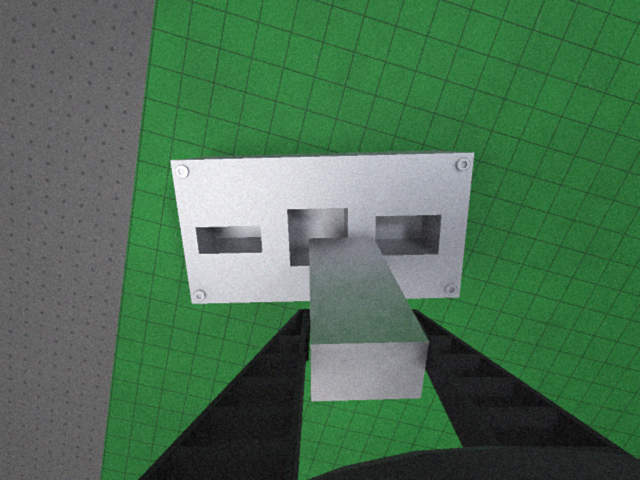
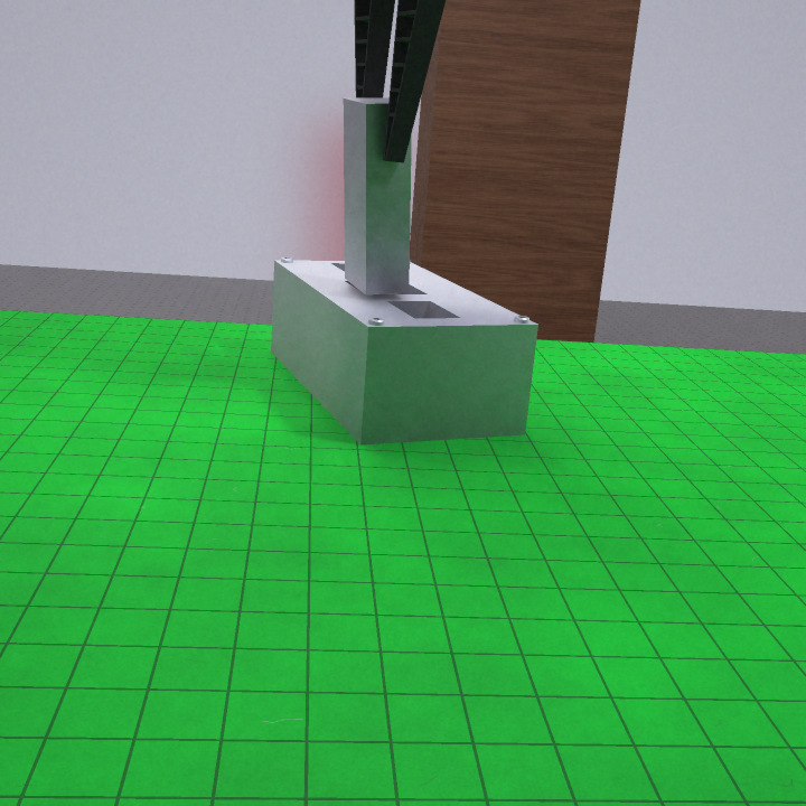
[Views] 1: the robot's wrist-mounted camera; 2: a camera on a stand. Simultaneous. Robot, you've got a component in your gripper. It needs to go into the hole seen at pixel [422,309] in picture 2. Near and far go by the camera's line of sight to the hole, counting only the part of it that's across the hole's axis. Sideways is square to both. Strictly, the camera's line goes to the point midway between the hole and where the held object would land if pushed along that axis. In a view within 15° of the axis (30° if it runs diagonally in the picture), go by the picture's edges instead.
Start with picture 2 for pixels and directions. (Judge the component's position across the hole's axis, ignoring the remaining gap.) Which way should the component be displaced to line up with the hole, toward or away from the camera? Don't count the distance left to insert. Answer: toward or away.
toward
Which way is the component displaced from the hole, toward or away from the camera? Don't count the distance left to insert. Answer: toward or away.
away
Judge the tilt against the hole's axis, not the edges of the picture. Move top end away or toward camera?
away
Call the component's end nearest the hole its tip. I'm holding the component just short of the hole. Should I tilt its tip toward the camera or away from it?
Toward the camera.
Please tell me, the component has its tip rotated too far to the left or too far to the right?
Too far to the right.
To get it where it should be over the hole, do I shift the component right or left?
right
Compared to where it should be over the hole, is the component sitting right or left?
left
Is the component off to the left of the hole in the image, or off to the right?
It's off to the left.
